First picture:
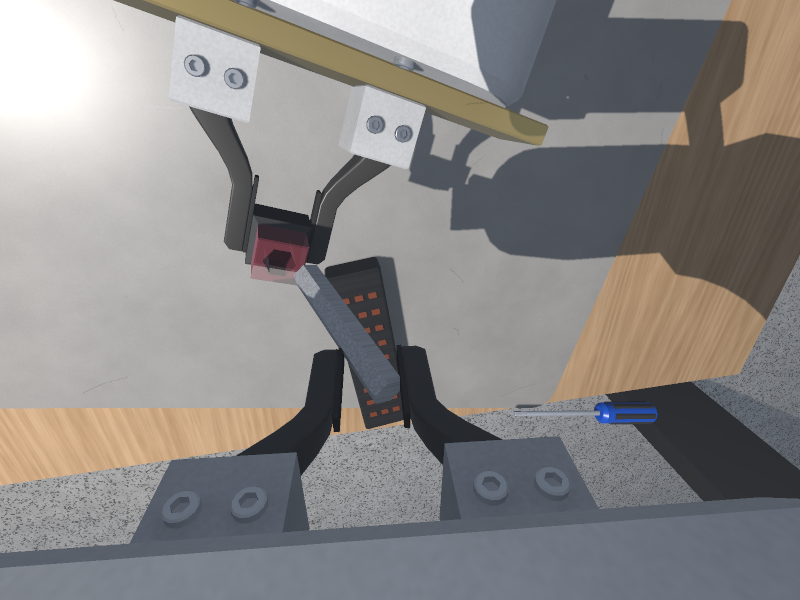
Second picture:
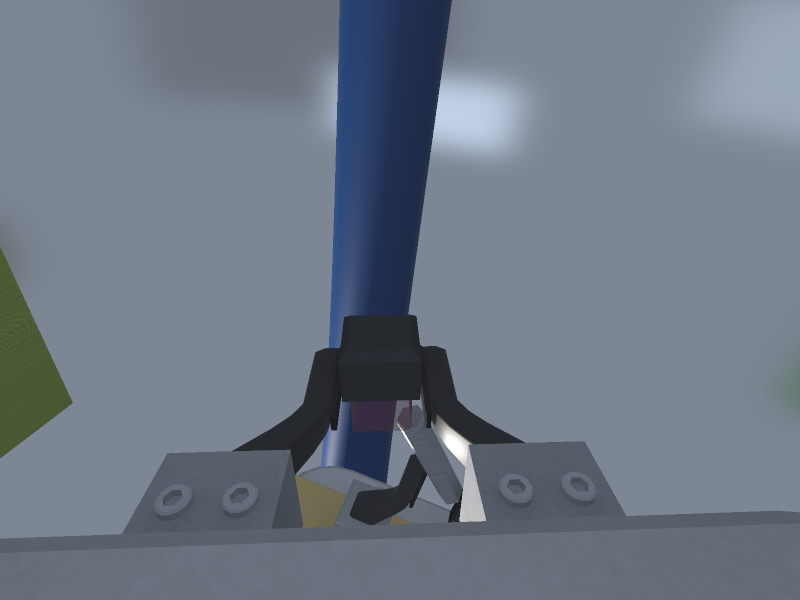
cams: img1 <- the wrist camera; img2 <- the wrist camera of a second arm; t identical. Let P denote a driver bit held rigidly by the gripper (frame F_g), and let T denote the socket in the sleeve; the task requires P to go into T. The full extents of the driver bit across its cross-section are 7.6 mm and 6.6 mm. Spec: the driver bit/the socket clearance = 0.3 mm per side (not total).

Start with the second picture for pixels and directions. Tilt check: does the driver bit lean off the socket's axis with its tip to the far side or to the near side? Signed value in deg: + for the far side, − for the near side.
-6
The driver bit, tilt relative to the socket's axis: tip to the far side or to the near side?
Near side
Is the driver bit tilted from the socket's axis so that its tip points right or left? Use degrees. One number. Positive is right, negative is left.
-19
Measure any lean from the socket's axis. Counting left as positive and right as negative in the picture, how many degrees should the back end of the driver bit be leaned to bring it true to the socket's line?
19°
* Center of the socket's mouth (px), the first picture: [280, 263]
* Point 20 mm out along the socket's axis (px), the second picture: [383, 462]
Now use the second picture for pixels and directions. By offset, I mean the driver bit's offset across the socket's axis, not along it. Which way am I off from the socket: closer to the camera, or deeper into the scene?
Deeper into the scene.
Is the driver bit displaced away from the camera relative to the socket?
Yes
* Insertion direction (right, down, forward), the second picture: [0.01, -0.83, -0.56]
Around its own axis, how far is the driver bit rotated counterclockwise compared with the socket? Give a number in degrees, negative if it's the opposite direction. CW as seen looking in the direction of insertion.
1
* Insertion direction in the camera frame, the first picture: [-0.28, -0.51, 0.82]
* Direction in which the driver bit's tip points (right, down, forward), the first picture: [-0.53, -0.60, 0.60]
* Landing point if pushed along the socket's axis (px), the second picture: [410, 408]
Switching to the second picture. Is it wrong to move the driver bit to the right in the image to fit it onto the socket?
Yes
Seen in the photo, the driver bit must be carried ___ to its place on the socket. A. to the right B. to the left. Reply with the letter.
B
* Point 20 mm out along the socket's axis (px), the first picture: [284, 302]
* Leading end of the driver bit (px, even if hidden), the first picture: [306, 274]
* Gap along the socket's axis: 3 mm
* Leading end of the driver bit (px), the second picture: [410, 416]
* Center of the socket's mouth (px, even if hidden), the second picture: [382, 411]
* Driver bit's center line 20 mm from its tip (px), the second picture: [432, 457]
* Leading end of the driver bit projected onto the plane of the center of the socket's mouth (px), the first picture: [305, 269]
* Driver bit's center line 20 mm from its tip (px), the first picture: [339, 322]
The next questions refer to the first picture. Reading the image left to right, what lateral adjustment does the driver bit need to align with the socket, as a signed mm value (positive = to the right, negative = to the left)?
-6 mm
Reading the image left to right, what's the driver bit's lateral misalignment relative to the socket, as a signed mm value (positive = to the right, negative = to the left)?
+6 mm
